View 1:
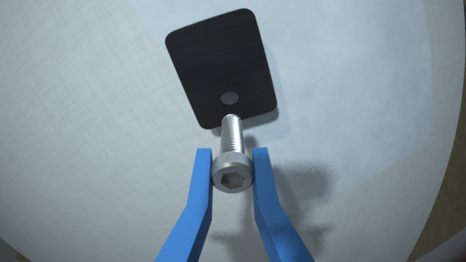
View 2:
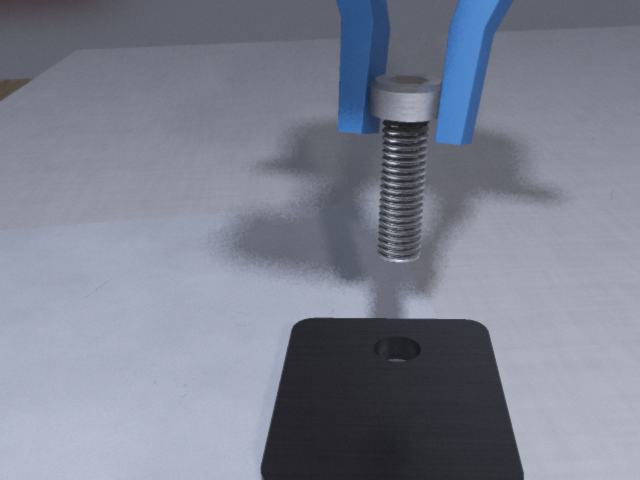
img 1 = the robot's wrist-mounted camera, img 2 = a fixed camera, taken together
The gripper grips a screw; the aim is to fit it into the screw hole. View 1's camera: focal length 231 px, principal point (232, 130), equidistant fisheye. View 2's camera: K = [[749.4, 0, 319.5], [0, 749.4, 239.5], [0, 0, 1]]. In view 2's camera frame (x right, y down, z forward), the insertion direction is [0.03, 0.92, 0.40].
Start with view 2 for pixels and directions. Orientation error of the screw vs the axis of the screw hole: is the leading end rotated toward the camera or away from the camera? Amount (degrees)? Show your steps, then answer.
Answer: If it were straight, the screw would be seen about 65° from end-on
It's seen about 65° from end-on
Its tail end leans 65 - 65 = 0°
Answer: 0 deg

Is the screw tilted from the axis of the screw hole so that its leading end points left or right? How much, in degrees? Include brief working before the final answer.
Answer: Leading end at (398, 254)
30 mm back along its center line: (404, 148)
If it were straight, that would be at (399, 147)
The difference has a component of 4.9 px right
At about 3.94 px/mm, that's 4.9 / 3.94 = 1.2 mm
Its tail end leans asin(1.2 / 30) = 2° that way, so its leading end points left
Answer: left, 2 deg

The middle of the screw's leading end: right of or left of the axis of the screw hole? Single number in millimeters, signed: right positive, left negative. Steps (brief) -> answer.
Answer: Leading end at (398, 254), screw hole at (397, 348)
Gap along the axis ≈ 29.8 mm
Pushed straight in, it lands at (397, 348)
Its miss has a component of 0.6 px right
Scale that way ≈ 3.5 px/mm
Offset = 0.6 / 3.5 = 0.2 mm
Answer: 0.2
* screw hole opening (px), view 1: (229, 100)
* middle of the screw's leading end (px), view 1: (231, 122)
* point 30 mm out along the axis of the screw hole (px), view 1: (232, 122)
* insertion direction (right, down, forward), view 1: [-0.05, -0.54, 0.84]
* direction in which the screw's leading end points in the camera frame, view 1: [-0.01, -0.54, 0.84]
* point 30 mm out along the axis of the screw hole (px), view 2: (398, 253)
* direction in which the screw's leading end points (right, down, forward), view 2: [-0.01, 0.91, 0.41]
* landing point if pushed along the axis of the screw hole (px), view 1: (229, 100)

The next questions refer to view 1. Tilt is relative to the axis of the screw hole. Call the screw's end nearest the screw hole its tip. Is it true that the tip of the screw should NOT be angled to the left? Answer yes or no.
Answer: no

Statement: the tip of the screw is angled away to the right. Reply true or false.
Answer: true
